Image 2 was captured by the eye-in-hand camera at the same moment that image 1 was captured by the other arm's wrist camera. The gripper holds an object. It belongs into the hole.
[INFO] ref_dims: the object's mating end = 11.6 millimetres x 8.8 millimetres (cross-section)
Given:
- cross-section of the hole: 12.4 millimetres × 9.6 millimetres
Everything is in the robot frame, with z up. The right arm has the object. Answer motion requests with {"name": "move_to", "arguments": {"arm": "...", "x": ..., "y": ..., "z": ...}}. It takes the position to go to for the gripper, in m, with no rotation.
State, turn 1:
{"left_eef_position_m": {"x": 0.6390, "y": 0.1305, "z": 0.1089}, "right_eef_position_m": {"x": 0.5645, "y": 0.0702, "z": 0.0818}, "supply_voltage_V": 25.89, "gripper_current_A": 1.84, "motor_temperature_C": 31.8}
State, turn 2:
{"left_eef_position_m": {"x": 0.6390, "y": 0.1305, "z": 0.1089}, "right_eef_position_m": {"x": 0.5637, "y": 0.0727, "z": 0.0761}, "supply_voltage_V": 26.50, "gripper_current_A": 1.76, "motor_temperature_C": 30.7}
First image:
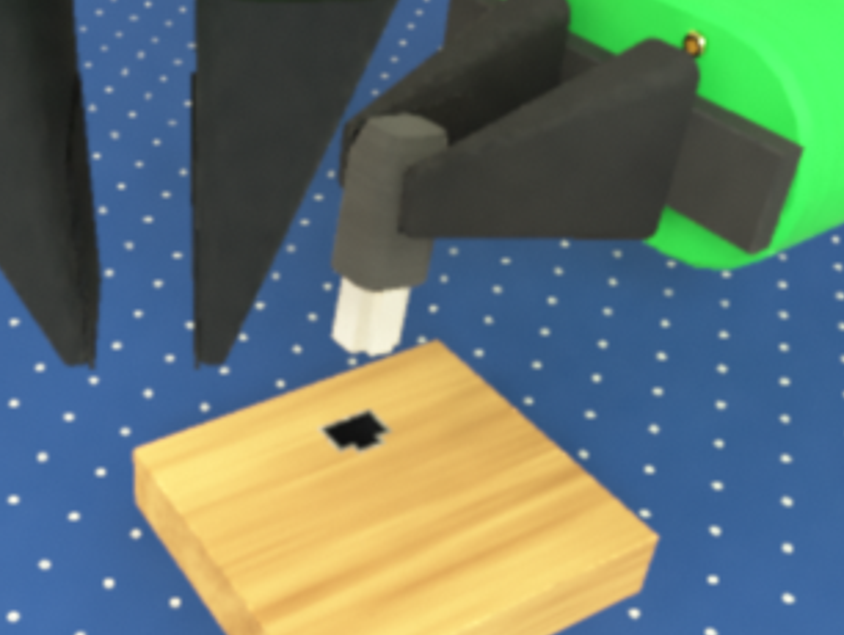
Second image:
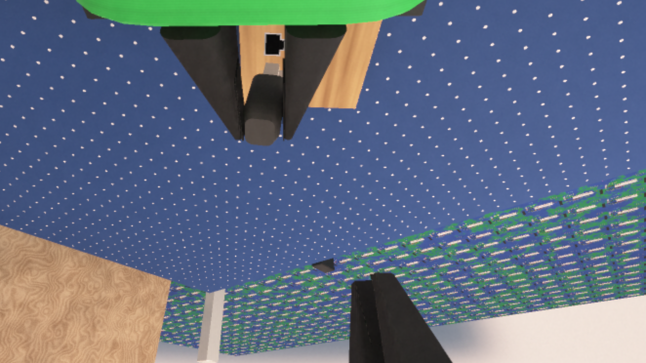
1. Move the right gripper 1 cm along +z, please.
{"name": "move_to", "arguments": {"arm": "right", "x": 0.5637, "y": 0.0727, "z": 0.0861}}
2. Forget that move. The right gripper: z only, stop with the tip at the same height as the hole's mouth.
{"name": "move_to", "arguments": {"arm": "right", "x": 0.5637, "y": 0.0727, "z": 0.0518}}
